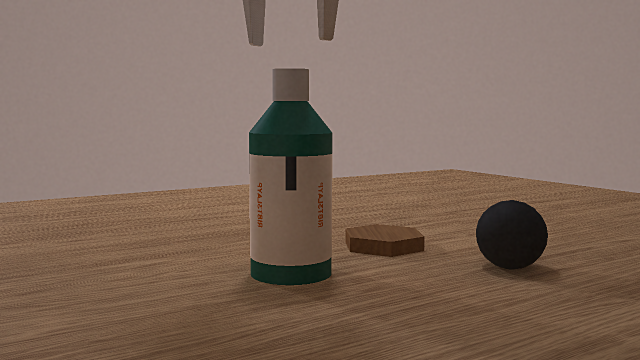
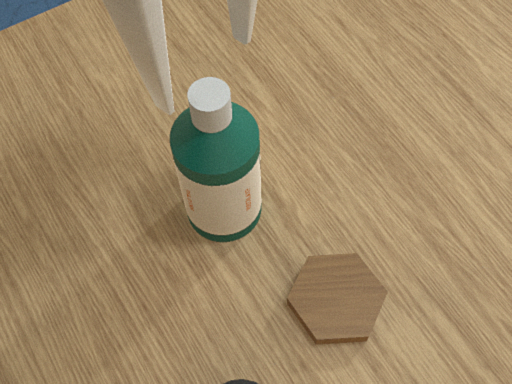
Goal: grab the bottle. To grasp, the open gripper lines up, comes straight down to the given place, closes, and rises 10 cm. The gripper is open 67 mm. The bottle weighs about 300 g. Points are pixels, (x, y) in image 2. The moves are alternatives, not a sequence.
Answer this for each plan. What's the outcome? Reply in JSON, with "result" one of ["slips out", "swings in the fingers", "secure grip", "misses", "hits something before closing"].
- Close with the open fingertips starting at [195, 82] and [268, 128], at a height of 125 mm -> {"result": "slips out"}
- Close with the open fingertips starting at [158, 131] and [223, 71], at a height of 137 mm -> {"result": "slips out"}
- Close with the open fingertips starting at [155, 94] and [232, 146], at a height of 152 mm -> {"result": "slips out"}
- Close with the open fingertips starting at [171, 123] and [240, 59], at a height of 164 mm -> {"result": "misses"}
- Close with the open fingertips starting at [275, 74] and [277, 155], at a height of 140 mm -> {"result": "misses"}
